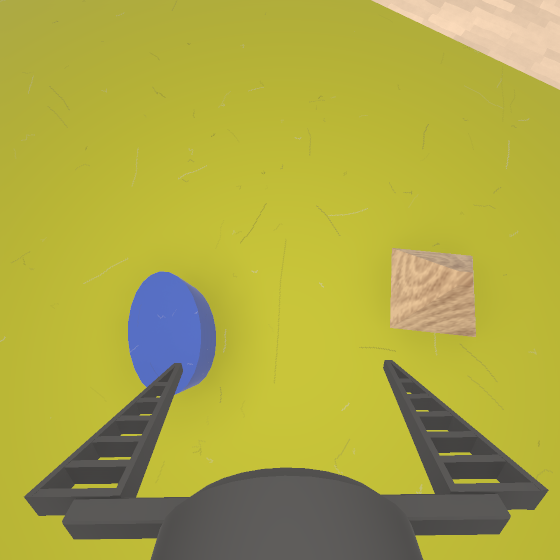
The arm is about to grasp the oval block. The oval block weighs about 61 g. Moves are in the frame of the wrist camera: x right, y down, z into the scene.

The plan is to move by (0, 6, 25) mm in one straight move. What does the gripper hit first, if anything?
The oval block

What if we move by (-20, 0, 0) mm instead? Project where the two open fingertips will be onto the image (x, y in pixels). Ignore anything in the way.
(137, 367) and (338, 363)

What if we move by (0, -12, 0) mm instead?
(182, 341) and (383, 337)

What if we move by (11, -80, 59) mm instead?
(229, 219) and (367, 216)

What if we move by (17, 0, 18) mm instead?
(227, 356) and (404, 353)

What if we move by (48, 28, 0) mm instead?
(289, 429) and (491, 426)

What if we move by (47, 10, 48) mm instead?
(284, 359) and (431, 357)
